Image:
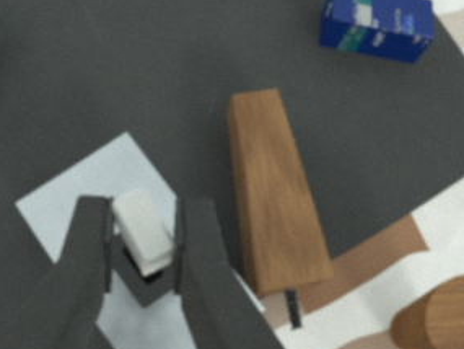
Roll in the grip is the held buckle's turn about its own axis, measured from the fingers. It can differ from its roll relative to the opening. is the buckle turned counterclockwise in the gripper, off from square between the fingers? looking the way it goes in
yes
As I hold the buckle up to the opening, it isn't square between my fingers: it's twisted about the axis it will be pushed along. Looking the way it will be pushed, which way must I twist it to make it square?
Clockwise
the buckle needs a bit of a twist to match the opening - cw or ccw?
ccw
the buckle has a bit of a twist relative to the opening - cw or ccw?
cw
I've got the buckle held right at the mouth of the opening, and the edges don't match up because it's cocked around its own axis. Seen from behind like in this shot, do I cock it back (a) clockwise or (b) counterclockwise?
b
